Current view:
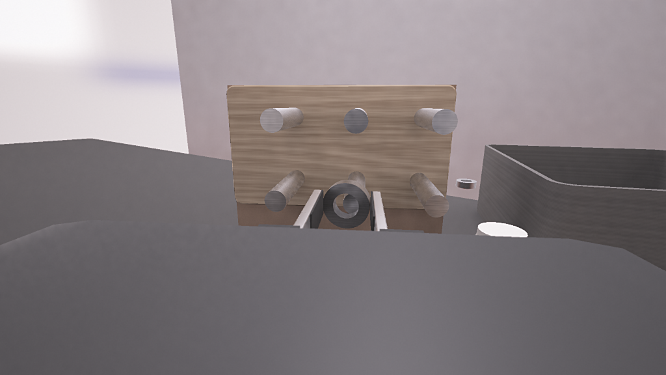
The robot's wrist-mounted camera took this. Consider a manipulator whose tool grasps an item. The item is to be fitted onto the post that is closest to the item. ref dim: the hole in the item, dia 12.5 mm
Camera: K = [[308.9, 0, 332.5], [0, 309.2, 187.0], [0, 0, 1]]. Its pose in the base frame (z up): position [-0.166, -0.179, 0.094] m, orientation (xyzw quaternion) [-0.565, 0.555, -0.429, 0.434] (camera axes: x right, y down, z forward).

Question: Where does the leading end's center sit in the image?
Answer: [348, 201]
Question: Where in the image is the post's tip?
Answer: [354, 203]
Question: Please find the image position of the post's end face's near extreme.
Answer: [355, 192]
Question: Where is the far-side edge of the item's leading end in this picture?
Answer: [345, 222]
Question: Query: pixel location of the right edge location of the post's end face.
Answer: [365, 205]
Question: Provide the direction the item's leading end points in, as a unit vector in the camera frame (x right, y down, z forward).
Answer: [0.21, -0.25, 0.95]
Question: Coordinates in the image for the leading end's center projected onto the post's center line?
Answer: [354, 205]
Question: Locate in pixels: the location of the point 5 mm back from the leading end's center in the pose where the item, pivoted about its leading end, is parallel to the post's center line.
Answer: [347, 204]
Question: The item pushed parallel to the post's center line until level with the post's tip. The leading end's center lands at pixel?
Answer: [348, 200]
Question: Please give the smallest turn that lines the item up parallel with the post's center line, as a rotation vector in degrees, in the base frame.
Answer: [0, 0, 6]
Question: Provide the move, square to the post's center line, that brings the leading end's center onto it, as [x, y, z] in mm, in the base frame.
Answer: [-0.2, -2.9, -1.8]
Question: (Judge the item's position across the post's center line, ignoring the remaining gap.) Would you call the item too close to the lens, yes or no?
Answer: Yes
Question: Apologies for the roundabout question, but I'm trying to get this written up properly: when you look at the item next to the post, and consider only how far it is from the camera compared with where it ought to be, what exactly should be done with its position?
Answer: Move it farther from the camera
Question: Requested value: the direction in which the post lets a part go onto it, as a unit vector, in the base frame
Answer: [1.00, -0.08, 0.00]
